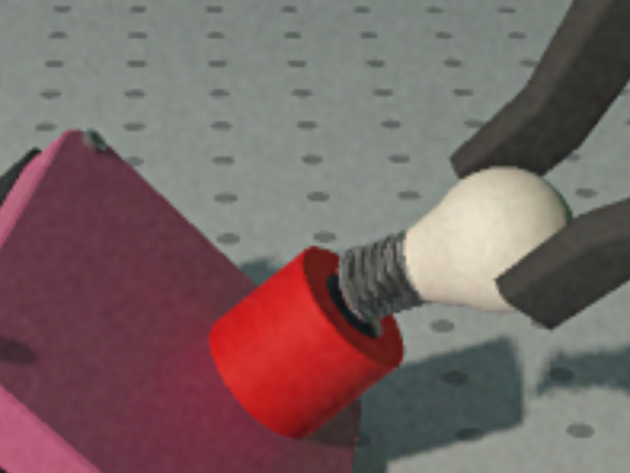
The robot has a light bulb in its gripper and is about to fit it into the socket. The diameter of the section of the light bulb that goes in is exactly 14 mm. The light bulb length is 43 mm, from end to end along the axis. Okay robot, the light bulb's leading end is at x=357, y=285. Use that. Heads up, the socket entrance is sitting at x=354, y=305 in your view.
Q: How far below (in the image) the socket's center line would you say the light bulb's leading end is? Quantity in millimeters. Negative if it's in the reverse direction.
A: -2.6
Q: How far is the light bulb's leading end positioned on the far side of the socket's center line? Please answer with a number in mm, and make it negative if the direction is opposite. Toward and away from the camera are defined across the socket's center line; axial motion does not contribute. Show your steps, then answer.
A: Leading end at x=357, y=285, socket at x=354, y=305
Gap along the axis ≈ 5.3 mm
Pushed straight in, it lands at x=335, y=302
Its miss has a component of 12.3 px towards the camera
Scale that way ≈ 2.17 px/mm
Offset = 12.3 / 2.17 = 5.7 mm
Answer: -5.7
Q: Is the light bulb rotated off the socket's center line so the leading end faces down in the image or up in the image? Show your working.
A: Leading end at x=357, y=285
30 mm back along its center line: x=504, y=240
If it were straight, that would be at x=481, y=186
The difference has a component of 57.1 px down in the image
At about 5.76 px/mm, that's 57.1 / 5.76 = 9.9 mm
Its rear end leans asin(9.9 / 30) = 19° that way, so its leading end points up in the image
Answer: Up
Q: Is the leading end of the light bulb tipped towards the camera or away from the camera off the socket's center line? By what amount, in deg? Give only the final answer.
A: Away, 6°
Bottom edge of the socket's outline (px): x=379, y=336
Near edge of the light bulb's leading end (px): x=342, y=295
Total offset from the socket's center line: 6.2 mm
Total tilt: 20°
